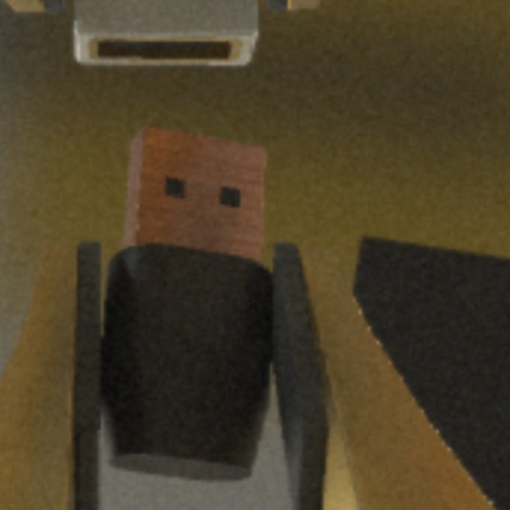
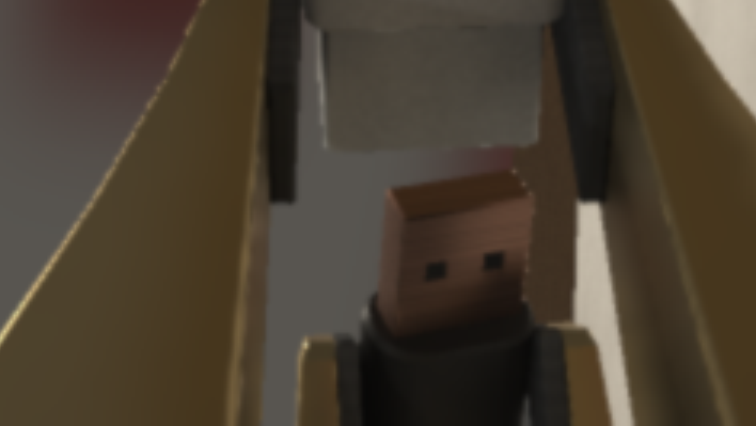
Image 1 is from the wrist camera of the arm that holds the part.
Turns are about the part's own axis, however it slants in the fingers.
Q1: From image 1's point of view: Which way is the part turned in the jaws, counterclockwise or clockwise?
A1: Clockwise
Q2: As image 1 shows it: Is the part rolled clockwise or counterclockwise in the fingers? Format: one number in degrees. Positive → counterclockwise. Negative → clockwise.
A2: -15.6
